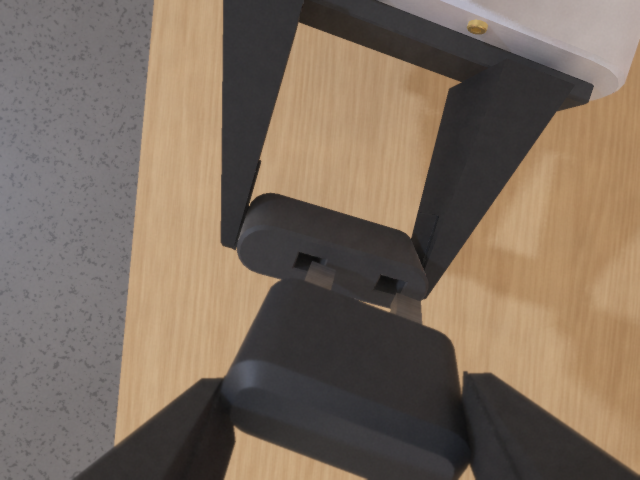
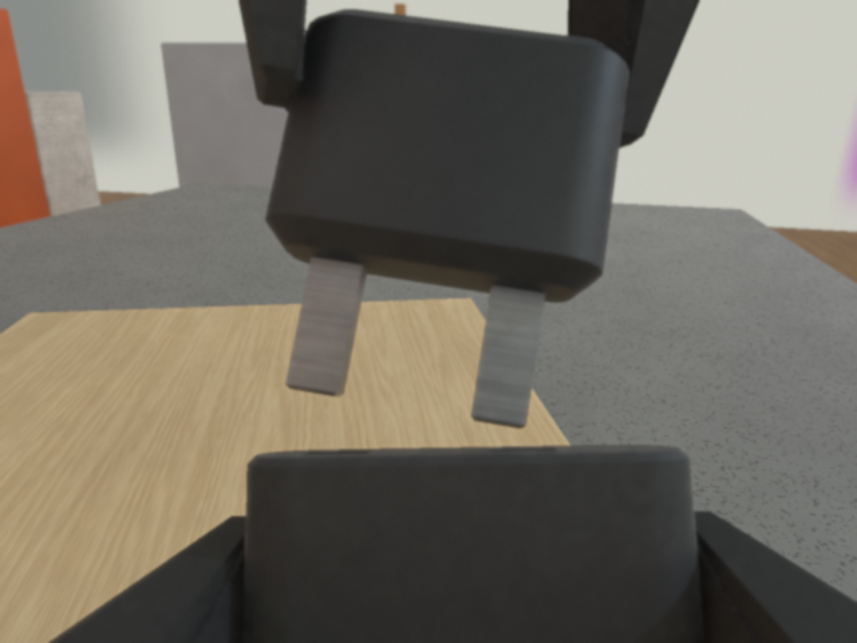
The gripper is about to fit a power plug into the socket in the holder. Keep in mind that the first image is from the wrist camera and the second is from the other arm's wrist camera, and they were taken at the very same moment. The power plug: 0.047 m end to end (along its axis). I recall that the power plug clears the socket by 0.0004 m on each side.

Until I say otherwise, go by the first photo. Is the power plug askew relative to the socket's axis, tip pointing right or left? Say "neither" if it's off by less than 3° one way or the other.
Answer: right
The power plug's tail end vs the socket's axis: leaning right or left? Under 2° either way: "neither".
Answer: left
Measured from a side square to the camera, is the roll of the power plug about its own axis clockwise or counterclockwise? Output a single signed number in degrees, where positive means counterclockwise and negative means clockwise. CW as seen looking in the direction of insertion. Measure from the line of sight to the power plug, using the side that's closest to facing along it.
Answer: -13
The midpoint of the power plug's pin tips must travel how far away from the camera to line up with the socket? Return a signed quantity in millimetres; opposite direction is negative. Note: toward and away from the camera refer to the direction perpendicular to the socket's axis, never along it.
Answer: -0.5
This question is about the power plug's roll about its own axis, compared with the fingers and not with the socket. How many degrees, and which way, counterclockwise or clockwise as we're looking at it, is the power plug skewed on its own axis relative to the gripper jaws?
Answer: 21 degrees clockwise
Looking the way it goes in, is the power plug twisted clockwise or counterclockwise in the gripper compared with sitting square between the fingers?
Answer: It's twisted clockwise in the gripper.
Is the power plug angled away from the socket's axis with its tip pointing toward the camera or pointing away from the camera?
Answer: away
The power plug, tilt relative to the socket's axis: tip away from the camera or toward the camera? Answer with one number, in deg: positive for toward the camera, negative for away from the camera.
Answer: -4
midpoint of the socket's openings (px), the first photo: (350, 275)
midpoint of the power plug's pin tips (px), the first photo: (363, 286)
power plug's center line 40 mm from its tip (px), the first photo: (344, 410)
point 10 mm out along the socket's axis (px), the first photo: (353, 298)
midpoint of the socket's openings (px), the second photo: (428, 451)
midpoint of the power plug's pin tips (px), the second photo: (404, 408)
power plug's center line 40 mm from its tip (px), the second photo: (459, 97)
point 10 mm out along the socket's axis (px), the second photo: (427, 366)
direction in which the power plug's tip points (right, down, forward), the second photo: [-0.17, 0.98, -0.14]
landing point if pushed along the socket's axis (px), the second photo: (405, 452)
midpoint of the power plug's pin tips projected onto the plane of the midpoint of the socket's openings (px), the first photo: (361, 275)
